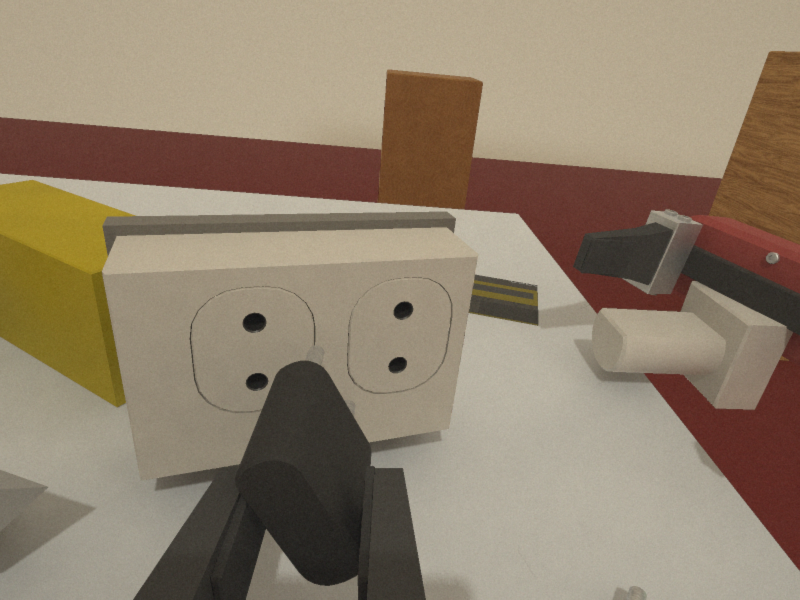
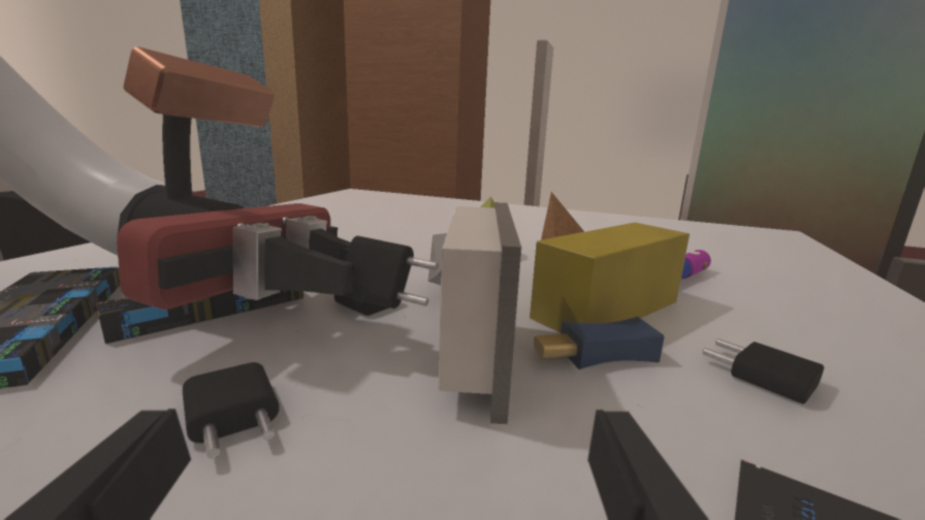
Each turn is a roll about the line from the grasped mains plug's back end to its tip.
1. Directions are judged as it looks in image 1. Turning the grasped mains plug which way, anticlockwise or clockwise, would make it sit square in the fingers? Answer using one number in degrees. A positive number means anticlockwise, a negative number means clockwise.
-25

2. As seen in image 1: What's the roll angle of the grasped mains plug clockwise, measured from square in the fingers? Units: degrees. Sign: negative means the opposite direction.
-25

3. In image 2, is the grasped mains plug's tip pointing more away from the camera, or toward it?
toward

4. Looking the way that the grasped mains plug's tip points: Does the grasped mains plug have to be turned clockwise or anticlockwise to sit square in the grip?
clockwise
